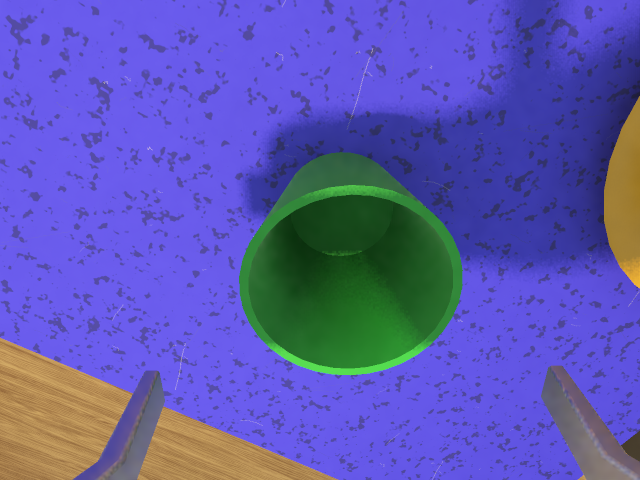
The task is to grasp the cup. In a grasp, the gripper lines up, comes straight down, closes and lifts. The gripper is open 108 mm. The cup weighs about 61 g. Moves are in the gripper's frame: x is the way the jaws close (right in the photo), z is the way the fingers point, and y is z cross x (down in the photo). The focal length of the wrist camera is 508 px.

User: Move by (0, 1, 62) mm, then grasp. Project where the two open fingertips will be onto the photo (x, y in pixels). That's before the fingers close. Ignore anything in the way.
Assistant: (205, 275) and (481, 272)

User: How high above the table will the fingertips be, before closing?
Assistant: 65 mm

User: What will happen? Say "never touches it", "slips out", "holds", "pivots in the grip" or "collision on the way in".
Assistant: holds
